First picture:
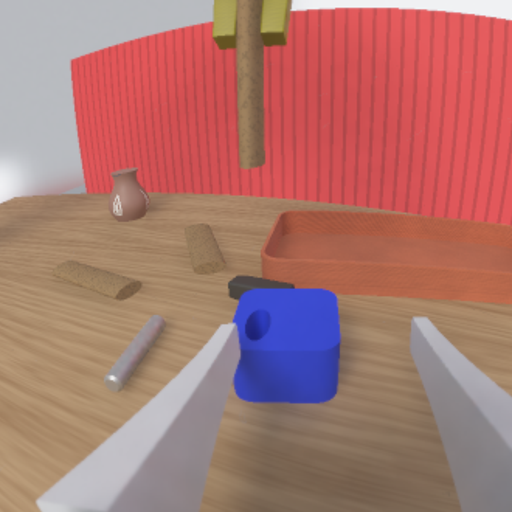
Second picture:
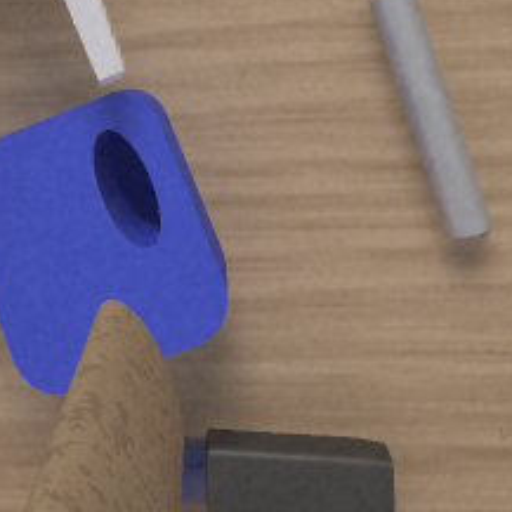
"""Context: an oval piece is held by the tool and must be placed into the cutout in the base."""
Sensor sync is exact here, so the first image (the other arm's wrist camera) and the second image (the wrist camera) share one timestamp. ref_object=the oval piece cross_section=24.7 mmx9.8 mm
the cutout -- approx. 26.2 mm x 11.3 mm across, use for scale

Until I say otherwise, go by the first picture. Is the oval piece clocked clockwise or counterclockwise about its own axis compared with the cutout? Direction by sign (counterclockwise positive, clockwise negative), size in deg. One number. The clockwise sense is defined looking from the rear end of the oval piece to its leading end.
-2

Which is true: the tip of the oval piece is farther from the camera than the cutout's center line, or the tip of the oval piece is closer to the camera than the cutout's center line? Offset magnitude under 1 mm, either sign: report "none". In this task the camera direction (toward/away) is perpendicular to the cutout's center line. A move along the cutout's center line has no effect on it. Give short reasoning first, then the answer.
Leading end at (252, 164), cutout at (258, 323)
Gap along the axis ≈ 67.1 mm
Pushed straight in, it lands at (260, 303)
Its miss has a component of 20.4 px farther from the camera
Scale that way ≈ 1.09 px/mm
Offset = 20.4 / 1.09 = 18.7 mm
Answer: Farther

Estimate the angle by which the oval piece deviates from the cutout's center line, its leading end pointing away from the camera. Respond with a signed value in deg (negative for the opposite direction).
-2

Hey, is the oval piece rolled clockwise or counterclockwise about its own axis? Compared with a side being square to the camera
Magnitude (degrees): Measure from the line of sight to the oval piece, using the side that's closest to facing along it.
11° clockwise

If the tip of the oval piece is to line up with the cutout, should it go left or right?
Left

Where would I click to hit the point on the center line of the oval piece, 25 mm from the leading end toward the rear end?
(251, 106)

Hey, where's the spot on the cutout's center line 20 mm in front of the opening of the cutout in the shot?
(255, 283)

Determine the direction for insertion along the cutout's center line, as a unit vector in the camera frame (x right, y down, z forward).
[0.00, 0.82, 0.57]

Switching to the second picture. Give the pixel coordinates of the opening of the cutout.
(126, 188)

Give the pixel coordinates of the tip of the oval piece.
(138, 387)

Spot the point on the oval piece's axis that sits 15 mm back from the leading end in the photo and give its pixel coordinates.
(129, 436)

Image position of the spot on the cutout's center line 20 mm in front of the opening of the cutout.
(116, 204)

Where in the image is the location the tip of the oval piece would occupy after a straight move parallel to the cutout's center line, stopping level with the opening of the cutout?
(165, 272)
